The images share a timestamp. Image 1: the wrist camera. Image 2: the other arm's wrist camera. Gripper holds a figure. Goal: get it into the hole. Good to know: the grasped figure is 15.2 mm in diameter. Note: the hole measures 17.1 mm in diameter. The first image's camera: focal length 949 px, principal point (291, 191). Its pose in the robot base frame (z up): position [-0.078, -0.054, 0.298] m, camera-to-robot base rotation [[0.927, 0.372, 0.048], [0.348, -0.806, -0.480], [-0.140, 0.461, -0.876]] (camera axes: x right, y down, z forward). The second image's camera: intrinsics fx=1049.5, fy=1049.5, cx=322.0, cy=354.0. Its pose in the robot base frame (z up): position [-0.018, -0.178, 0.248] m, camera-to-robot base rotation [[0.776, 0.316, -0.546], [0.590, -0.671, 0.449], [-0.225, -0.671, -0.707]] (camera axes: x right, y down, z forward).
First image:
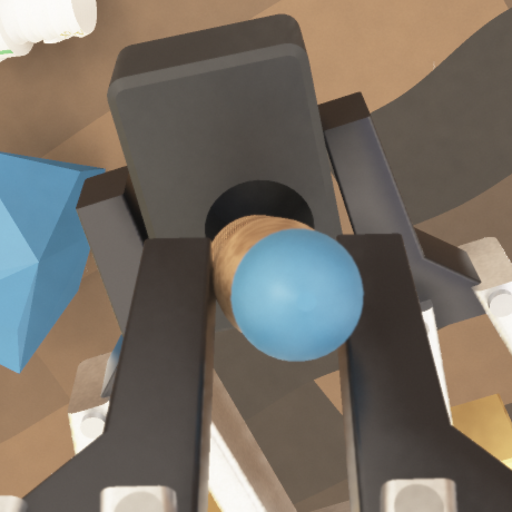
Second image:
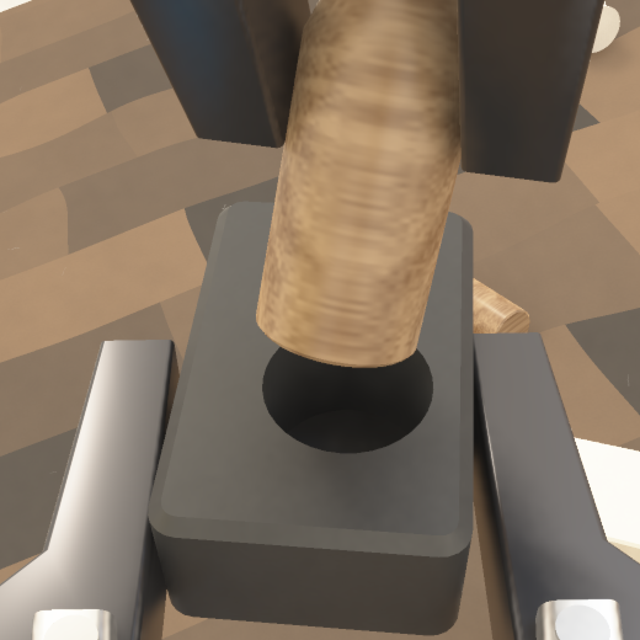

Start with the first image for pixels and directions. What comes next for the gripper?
Tilt the figure's tail end 5 degrees to the left and 27 degrees further from the camera, pivoting on its leading end. Shift the figure 1 mm to the right and 1 mm nearer to the camera. Then push it straight in.

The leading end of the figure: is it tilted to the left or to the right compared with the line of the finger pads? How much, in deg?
left, 6 degrees
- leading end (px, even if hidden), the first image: (257, 266)
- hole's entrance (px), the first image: (259, 229)
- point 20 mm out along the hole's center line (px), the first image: (265, 299)
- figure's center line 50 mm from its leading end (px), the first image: (306, 301)
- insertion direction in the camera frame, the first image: [-0.07, -0.44, 0.89]
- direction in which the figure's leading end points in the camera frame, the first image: [-0.13, 0.01, 0.99]
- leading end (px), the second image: (335, 333)
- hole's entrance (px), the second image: (347, 383)
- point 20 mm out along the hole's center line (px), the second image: (348, 235)
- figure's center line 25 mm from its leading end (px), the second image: (389, 62)
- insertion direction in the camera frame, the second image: [0.02, 0.66, 0.75]
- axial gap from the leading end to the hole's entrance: 9 mm
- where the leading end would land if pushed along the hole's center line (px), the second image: (336, 392)
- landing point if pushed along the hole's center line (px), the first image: (254, 237)

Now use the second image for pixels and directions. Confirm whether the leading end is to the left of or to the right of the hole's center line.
left
